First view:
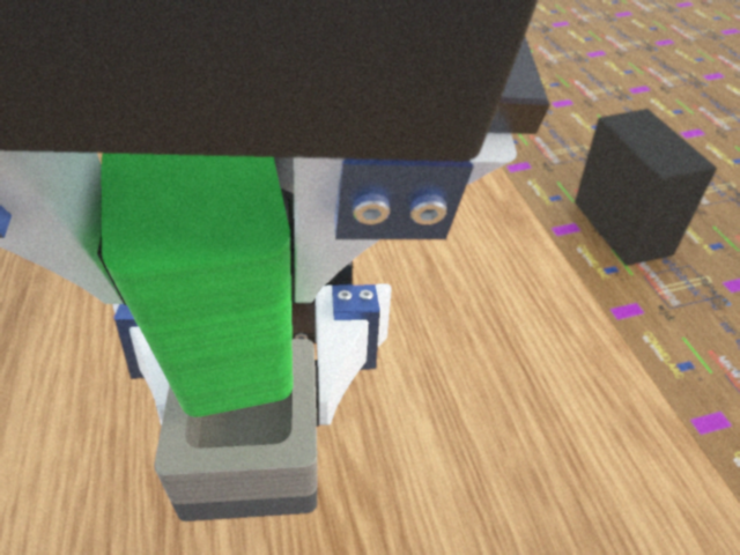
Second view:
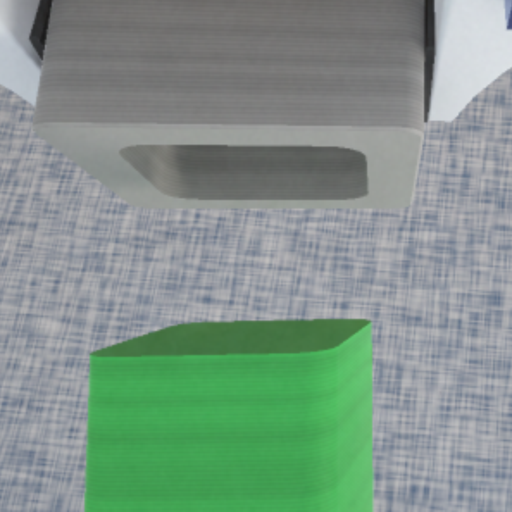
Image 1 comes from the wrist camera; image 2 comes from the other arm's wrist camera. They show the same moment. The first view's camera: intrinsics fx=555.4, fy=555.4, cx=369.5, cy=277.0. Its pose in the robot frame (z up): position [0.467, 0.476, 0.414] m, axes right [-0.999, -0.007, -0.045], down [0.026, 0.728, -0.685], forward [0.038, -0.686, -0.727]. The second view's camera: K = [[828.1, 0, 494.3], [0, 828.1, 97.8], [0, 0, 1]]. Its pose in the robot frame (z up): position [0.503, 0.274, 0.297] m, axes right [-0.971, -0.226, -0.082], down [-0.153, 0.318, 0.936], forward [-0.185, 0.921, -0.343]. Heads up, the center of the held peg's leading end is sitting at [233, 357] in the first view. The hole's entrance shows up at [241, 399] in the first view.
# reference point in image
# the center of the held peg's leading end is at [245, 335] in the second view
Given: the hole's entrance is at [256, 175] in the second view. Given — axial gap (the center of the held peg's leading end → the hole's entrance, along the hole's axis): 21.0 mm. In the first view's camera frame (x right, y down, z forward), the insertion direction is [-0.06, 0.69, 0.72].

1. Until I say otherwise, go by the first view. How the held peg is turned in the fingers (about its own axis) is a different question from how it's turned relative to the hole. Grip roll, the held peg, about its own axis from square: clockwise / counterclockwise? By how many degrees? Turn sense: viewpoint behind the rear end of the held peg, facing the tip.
counterclockwise, 10.2 deg
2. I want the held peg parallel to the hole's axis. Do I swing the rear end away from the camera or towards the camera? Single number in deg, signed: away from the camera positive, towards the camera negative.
+11.8
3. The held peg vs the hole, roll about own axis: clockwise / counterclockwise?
counterclockwise
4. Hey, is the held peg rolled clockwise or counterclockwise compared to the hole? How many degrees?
counterclockwise, 10.2 deg
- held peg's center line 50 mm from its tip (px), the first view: [207, 252]
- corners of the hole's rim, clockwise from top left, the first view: [195, 359], [292, 356], [292, 443], [182, 449]
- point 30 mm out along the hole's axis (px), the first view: [229, 337]
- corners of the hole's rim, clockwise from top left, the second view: [107, 144], [365, 146], [368, 199], [168, 199]
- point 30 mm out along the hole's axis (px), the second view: [240, 409]
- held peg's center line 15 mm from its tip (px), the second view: [243, 457]
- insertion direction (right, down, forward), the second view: [-0.03, -0.94, 0.33]
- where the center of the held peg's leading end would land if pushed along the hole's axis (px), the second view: [256, 175]
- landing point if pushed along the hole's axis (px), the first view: [241, 399]
